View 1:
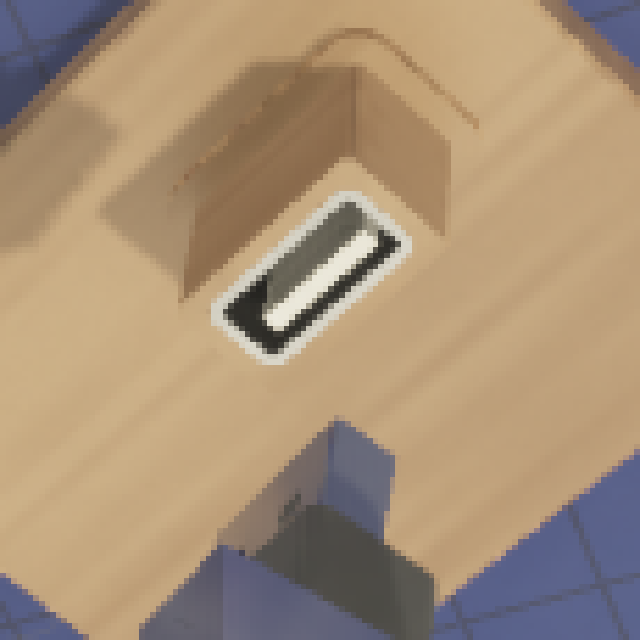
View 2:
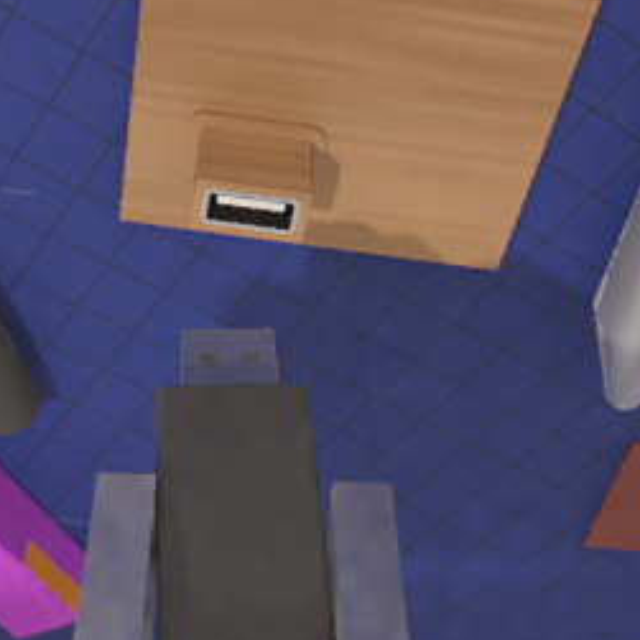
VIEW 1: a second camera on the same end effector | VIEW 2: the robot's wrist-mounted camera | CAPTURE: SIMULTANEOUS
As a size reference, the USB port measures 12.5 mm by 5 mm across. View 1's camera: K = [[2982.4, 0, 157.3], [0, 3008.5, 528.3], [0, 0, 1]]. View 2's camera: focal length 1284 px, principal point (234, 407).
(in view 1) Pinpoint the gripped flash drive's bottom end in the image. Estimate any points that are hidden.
(305, 495)

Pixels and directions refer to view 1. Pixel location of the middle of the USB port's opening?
(309, 279)

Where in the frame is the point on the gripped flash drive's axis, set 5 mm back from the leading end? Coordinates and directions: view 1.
(294, 550)

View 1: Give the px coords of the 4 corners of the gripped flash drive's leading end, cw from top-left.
(214, 533), (337, 412), (399, 455), (275, 573)

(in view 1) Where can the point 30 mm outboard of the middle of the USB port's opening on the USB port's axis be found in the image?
(277, 551)

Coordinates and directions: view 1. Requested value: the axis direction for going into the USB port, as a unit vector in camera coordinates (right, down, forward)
[0.10, -0.59, 0.80]

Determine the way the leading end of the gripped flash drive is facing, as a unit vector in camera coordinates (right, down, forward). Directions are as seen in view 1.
[0.16, -0.63, 0.76]

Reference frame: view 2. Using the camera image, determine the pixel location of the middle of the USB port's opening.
(250, 211)

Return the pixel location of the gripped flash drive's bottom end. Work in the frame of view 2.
(226, 339)

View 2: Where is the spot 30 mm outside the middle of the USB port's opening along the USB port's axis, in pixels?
(243, 357)

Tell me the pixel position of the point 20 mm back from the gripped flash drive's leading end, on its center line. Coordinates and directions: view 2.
(234, 456)

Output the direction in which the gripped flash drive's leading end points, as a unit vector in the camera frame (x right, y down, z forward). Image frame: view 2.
[-0.05, -0.74, 0.67]

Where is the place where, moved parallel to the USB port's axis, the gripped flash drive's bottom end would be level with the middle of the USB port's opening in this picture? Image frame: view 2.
(234, 210)

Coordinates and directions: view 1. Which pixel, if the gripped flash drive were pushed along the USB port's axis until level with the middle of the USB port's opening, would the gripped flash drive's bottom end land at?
(332, 255)

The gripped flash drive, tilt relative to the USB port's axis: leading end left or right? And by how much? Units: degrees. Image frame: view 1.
3° right

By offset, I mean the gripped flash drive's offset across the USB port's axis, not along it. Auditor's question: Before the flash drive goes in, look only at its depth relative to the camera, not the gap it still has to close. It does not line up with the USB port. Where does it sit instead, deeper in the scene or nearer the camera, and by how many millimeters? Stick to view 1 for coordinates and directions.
Nearer the camera, 2.0 mm

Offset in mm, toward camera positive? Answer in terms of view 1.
2.0 mm

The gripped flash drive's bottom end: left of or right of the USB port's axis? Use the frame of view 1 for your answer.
Right

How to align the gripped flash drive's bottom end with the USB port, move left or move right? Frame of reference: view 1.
Left

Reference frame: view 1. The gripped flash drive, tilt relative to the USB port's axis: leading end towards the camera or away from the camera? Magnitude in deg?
4° towards
